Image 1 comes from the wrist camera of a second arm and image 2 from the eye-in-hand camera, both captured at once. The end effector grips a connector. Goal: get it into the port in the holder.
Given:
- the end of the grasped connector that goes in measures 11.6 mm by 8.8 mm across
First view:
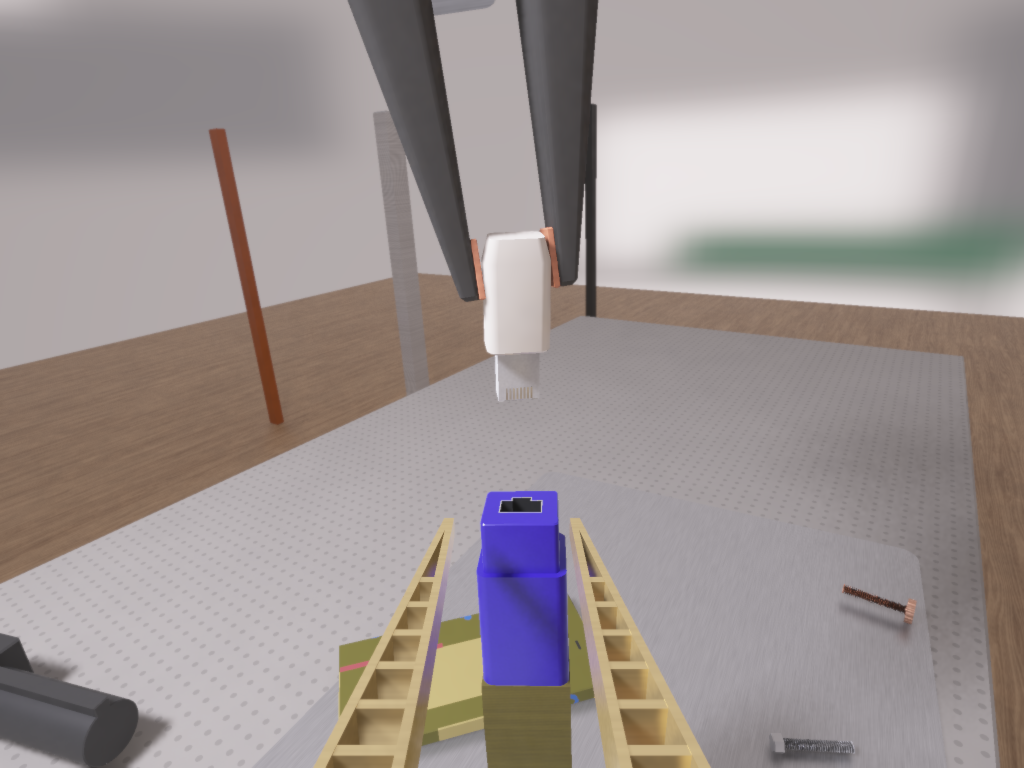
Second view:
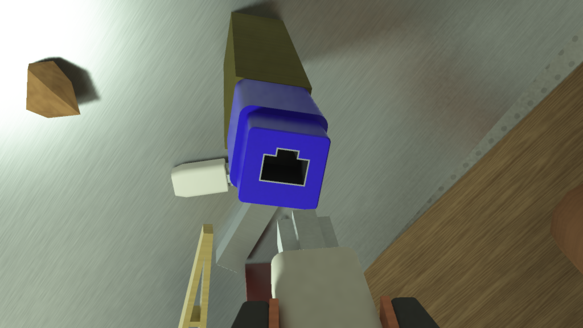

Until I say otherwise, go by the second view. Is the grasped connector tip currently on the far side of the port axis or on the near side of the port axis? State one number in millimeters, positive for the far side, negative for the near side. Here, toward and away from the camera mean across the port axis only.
1.2

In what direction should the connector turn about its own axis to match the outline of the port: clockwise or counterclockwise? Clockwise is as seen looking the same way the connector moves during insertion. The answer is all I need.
clockwise

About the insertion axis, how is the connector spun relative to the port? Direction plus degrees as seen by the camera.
CCW 11°

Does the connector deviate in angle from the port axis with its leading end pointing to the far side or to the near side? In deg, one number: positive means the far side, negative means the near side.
-9

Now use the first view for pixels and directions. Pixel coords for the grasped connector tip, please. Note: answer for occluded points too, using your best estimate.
[517, 395]

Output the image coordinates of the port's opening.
[520, 506]

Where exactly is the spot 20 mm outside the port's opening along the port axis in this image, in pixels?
[518, 444]

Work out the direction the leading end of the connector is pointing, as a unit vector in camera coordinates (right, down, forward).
[0.02, 0.91, 0.41]

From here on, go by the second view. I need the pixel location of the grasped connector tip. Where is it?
[303, 229]

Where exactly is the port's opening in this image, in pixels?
[284, 170]

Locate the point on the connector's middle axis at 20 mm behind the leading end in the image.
[317, 289]

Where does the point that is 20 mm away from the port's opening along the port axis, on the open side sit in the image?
[293, 198]

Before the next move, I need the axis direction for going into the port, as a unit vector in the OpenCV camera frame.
[-0.12, -0.33, 0.94]

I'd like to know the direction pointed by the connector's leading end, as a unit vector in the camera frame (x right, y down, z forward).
[-0.13, -0.48, 0.87]

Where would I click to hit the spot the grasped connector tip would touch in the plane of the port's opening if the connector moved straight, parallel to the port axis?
[285, 174]

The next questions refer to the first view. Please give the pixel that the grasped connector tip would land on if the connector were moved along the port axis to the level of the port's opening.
[522, 508]

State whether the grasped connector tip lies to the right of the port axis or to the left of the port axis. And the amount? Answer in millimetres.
0.4 mm right
